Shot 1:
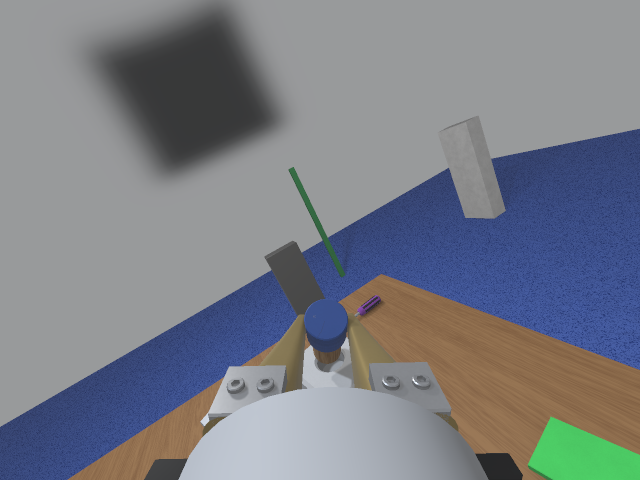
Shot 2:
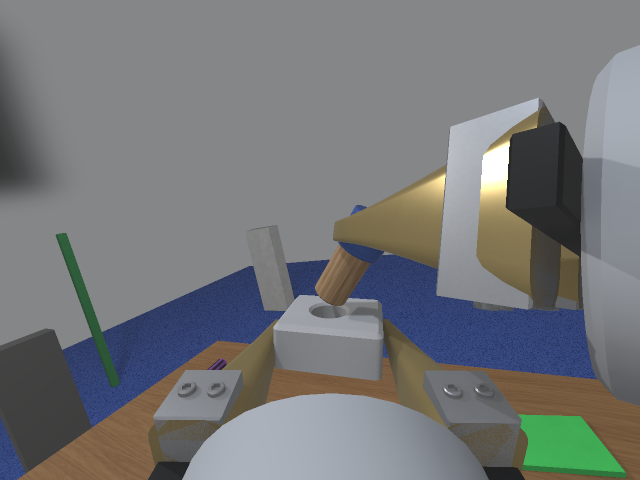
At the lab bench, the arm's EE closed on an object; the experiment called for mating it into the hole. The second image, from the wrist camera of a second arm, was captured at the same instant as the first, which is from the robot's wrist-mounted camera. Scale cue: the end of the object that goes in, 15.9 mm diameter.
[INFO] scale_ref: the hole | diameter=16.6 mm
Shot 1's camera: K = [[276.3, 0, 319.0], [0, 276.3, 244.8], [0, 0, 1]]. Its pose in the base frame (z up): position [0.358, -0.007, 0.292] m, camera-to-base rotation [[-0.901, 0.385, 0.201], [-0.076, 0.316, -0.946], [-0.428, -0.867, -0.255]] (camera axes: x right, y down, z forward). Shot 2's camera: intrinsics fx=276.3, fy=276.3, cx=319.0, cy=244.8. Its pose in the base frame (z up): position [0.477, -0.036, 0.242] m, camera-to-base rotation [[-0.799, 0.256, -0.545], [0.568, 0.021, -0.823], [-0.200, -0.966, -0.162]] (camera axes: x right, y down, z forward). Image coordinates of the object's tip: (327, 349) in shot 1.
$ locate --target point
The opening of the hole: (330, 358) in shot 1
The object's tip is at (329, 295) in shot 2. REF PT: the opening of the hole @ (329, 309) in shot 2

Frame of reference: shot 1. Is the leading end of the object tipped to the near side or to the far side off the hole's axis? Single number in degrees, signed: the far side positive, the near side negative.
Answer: 29
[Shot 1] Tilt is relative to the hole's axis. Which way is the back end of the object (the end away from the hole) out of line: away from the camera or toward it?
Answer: Toward it
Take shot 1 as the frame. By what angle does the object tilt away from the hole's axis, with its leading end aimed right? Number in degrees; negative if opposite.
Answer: -6
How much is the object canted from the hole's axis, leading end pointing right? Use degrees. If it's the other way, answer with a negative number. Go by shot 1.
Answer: -6
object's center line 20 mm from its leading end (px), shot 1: (326, 336)
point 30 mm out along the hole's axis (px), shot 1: (315, 319)
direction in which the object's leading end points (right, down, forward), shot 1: [0.03, 0.63, 0.77]
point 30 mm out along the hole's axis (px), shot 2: (329, 246)
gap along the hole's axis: 0.70 cm
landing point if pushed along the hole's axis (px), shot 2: (329, 309)
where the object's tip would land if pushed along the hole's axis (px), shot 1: (330, 358)
